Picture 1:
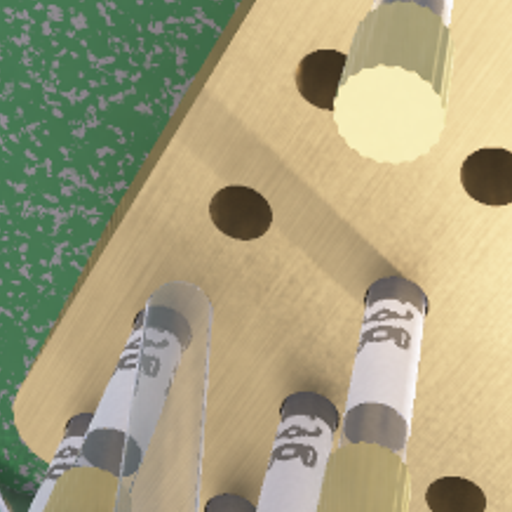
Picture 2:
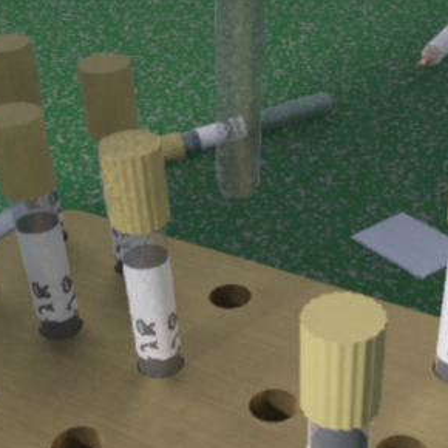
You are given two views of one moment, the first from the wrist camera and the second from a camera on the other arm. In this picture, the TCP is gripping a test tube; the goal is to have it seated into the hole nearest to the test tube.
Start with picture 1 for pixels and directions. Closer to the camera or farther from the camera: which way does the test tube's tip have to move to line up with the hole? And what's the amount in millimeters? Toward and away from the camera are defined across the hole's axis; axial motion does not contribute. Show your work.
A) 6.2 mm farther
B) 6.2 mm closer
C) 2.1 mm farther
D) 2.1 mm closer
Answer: Picture 1: tip at (179, 307), hole at (240, 213)
Picture 2: tip at (238, 186), hole at (230, 296)
Let g be the gap along the axis, d the offset away from picture 1's camera, and s the offset to the right in picture 1
s ≈ -3.0 mm
In picture 1 it looks 13.0 mm out along the axis: 0.6 g + 0.8 d + 0.01 s = 13.0
In picture 2 it looks 3.1 mm across the axis (right is positive): -0.91 d - 0.41 s = 3.1
Solving: g = 24.5 mm, d = -2.1 mm
=> C
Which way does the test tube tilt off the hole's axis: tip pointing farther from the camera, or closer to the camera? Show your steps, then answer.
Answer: Tip at (179, 307)
30 mm back along its center line: (159, 486)
If it were straight, that would be at (102, 497)
The difference has a component of 27.1 px closer to the camera
At about 7.23 px/mm, that's 27.1 / 7.23 = 3.7 mm
Its back end leans asin(3.7 / 30) = 7° that way, so its tip points farther from the camera
=> Farther
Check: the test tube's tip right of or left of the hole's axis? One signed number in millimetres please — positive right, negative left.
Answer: -3.0
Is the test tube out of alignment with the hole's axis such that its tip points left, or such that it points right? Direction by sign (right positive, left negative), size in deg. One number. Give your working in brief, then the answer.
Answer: Tip at (179, 307)
30 mm back along its center line: (159, 486)
If it were straight, that would be at (102, 497)
The difference has a component of 48.7 px right
At about 10.02 px/mm, that's 48.7 / 10.02 = 4.9 mm
Its back end leans asin(4.9 / 30) = 9° that way, so its tip points left
=> -9
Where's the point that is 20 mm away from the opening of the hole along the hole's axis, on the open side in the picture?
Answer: (206, 304)
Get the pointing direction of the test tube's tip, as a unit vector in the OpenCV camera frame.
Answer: [0.00, -0.33, 0.95]
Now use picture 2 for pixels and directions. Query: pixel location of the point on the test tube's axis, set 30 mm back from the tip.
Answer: (239, 44)
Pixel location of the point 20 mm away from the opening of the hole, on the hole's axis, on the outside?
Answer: (224, 213)
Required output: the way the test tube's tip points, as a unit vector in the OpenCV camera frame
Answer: [-0.02, 0.60, 0.80]
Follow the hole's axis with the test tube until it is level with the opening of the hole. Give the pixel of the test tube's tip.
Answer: (244, 290)
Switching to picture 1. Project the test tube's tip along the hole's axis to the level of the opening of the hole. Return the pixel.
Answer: (225, 193)
